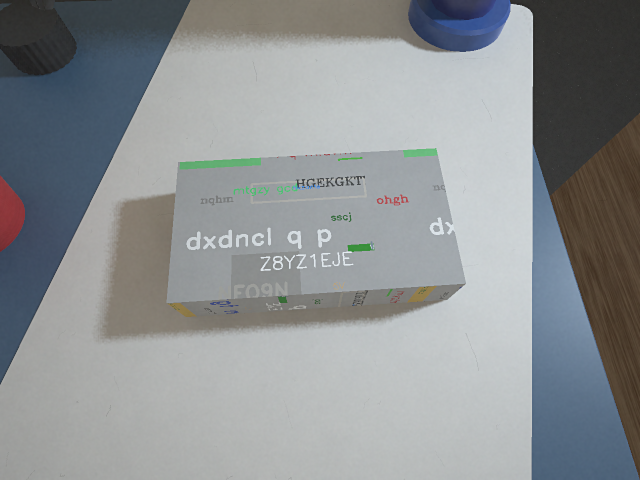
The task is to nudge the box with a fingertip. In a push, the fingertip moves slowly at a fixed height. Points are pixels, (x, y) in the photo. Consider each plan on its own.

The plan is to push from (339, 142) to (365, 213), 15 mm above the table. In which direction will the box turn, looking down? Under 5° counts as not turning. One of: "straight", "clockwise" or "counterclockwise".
clockwise

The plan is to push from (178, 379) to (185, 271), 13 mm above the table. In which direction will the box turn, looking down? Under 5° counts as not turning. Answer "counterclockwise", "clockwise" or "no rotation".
clockwise

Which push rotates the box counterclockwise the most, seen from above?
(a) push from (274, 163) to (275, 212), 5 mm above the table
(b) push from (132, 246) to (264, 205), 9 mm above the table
(a)

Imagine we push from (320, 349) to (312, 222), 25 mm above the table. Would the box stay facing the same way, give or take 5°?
Yes

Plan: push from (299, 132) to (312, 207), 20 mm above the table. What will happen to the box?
It slides along with almost no turn.

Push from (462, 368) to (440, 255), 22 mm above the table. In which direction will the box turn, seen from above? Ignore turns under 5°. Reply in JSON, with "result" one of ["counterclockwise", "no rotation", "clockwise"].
{"result": "counterclockwise"}

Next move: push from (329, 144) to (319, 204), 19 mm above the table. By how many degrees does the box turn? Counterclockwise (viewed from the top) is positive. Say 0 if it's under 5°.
0

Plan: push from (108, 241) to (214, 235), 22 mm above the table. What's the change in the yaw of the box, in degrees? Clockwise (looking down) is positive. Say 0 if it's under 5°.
0
